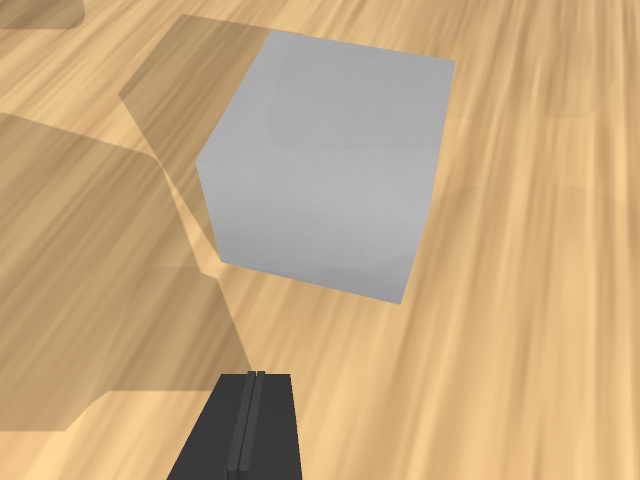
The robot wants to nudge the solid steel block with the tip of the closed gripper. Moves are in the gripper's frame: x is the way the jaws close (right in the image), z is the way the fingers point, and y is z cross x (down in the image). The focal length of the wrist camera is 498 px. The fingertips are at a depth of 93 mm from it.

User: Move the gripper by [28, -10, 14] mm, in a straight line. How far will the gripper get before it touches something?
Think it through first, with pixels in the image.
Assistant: Path of the gripper's tip: [257, 400] to [401, 319]
Height above the table: 12 mm to 12 mm
Nothing is in the way.
Answer: All the way

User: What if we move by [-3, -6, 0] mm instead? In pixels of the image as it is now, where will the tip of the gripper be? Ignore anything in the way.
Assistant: [240, 373]

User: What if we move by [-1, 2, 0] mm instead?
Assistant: [252, 411]

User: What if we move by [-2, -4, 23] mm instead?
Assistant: [260, 324]
